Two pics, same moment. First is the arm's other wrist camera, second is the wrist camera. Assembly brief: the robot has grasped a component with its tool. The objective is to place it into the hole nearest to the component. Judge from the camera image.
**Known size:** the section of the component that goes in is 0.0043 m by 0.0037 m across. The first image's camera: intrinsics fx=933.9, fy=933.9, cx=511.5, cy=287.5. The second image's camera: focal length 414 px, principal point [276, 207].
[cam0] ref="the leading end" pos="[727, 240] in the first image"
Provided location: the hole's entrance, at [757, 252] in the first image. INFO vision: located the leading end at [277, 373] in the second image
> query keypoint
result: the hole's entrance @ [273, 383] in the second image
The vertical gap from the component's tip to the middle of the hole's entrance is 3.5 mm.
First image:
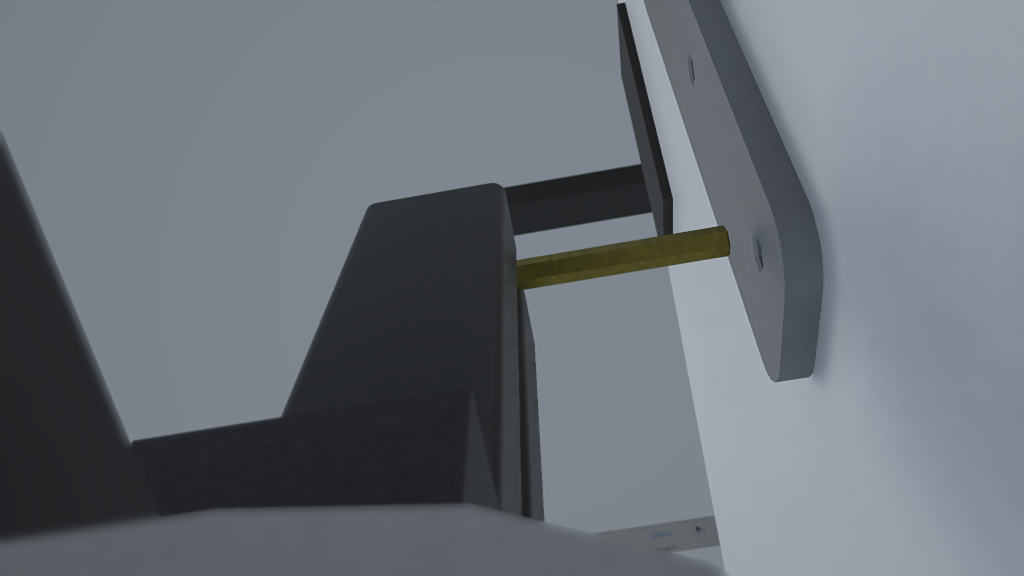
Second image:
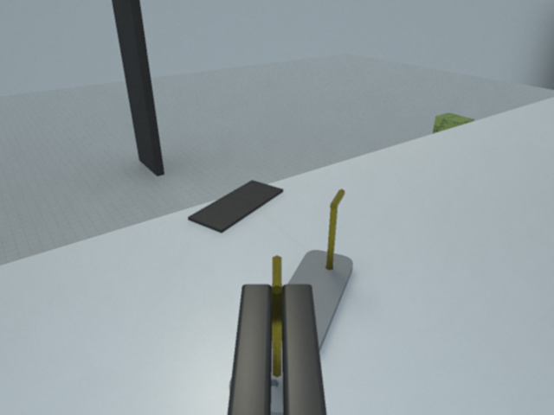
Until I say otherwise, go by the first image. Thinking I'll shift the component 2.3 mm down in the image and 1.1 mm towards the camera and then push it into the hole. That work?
No. Roll the component 22 degrees clockwise, as seen from its rear end. Then make that move, and slide it straight in.
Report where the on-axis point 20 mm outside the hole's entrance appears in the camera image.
[610, 277]
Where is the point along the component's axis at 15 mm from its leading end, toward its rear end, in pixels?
[617, 258]
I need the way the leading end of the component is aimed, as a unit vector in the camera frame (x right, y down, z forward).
[0.98, -0.16, -0.07]
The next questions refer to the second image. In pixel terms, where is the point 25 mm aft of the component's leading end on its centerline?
[277, 330]
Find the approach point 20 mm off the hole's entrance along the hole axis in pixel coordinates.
[272, 349]
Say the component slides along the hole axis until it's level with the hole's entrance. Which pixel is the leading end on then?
[277, 379]
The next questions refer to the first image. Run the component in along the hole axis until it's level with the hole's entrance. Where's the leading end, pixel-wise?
[753, 236]
